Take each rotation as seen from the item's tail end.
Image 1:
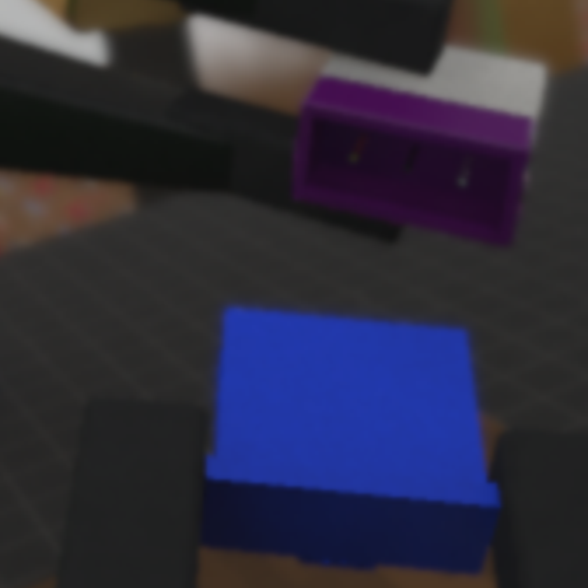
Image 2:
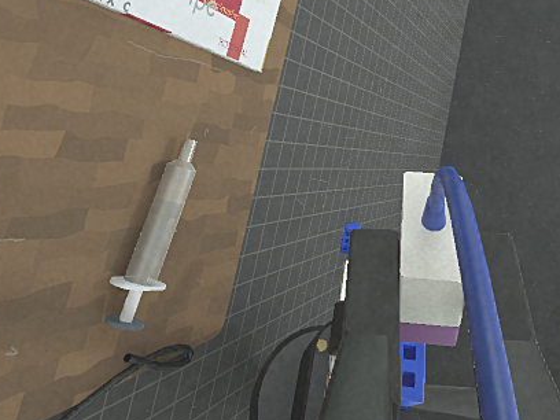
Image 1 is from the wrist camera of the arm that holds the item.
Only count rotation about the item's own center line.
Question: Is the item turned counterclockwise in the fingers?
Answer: No
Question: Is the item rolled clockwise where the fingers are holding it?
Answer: Yes
